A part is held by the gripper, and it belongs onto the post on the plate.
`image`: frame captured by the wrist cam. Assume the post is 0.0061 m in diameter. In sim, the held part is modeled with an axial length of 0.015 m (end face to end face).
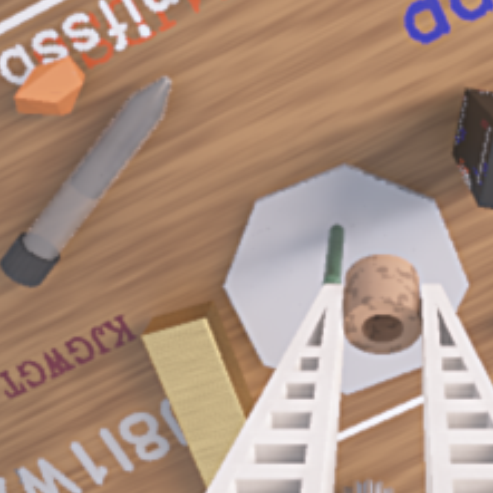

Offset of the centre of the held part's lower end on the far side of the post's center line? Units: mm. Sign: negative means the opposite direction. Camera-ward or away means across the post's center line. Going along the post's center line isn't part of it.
-29.3
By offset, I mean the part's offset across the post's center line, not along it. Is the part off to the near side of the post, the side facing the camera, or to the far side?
near
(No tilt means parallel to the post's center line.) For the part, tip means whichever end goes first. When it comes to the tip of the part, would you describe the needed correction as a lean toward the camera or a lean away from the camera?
Away
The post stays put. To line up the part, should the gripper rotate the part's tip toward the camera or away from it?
Rotate the tip 23° away from the camera.
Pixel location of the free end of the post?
(331, 285)
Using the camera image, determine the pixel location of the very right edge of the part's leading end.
(419, 281)
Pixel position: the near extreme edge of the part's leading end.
(383, 253)
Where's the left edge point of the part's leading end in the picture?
(344, 279)
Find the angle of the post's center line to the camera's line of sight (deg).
22
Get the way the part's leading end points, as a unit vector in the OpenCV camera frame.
[-0.03, -0.66, 0.75]
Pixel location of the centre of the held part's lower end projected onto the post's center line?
(321, 392)
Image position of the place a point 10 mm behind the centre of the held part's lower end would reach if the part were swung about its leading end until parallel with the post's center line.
(382, 297)
